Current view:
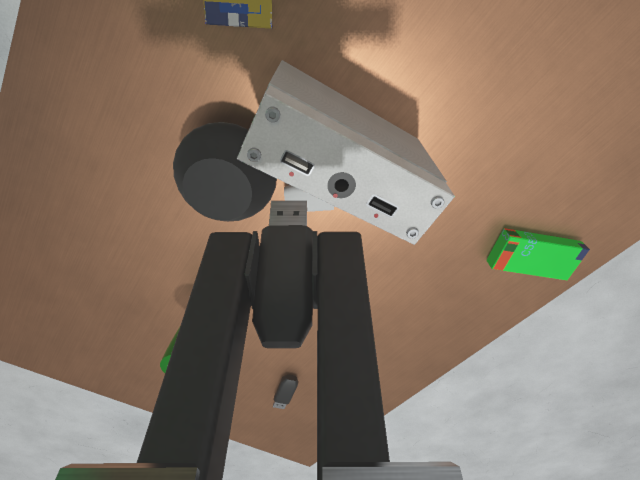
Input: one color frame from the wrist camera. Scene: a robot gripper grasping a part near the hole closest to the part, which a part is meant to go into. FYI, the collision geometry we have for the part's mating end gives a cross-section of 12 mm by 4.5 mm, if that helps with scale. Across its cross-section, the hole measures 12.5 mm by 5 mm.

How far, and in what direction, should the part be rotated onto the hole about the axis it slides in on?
29 degrees clockwise
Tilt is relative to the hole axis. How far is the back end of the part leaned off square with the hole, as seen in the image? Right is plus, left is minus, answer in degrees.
4°
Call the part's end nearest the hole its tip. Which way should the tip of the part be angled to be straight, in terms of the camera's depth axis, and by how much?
Away from the camera, 21°
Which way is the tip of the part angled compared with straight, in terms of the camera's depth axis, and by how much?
Toward the camera, 21°
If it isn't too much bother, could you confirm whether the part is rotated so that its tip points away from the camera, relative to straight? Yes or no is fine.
No
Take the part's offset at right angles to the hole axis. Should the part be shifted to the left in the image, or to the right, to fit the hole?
It should be shifted to the right.
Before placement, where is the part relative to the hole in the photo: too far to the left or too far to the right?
It's too far to the left.
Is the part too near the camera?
No
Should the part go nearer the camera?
Yes
